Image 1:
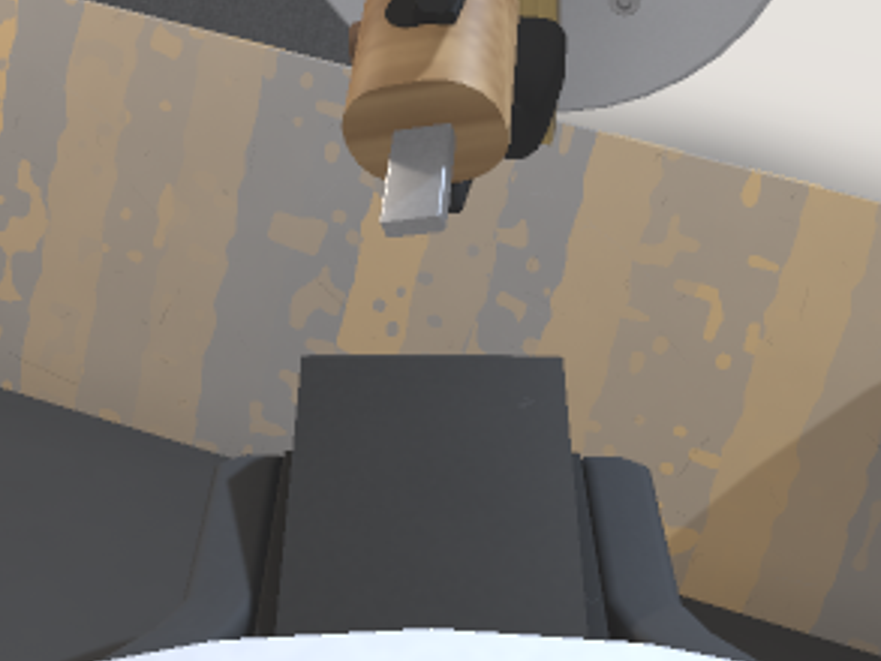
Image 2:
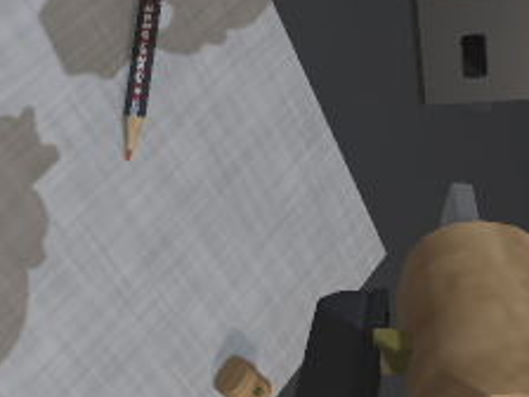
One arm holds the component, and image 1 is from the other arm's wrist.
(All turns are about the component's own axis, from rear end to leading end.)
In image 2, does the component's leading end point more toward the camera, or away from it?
away

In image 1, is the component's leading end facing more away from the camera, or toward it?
toward

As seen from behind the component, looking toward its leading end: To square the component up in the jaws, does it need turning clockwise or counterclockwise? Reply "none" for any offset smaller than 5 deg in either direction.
counterclockwise
